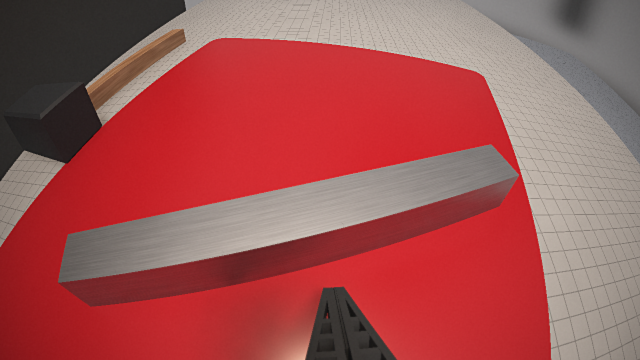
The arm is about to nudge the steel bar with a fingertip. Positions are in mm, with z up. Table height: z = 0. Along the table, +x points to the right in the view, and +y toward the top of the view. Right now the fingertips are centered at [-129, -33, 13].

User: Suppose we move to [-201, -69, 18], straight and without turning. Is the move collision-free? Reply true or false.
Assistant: true

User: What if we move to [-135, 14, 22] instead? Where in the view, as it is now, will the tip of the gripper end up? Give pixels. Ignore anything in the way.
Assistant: [320, 198]
